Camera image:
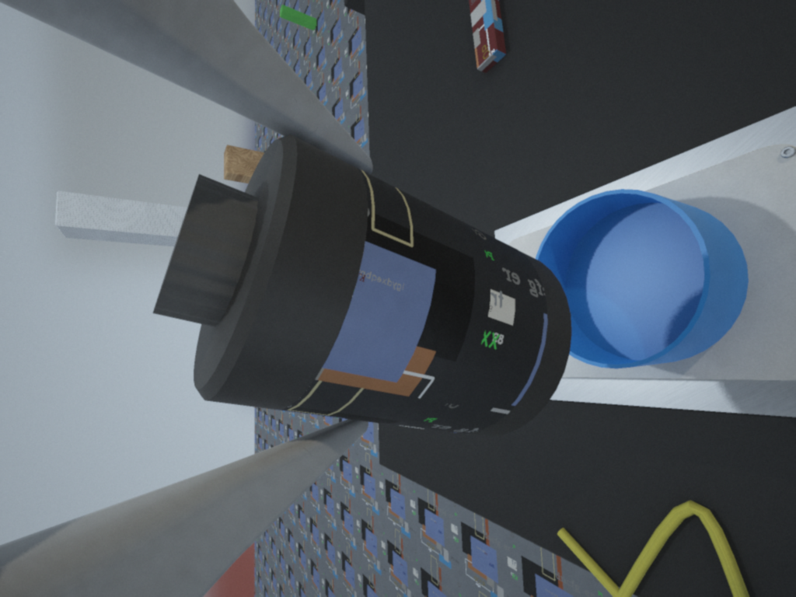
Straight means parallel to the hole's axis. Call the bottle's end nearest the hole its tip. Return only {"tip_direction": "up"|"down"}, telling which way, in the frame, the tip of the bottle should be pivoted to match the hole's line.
{"tip_direction": "up"}

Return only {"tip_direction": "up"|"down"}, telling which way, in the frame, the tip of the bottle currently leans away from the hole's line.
{"tip_direction": "down"}

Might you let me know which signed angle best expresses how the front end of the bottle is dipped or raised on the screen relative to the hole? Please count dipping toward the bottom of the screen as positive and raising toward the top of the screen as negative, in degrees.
+14°

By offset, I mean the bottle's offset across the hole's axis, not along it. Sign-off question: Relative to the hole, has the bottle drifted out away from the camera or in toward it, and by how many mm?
Out away from the camera, 1.5 mm

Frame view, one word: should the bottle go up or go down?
up

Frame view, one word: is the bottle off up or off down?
down
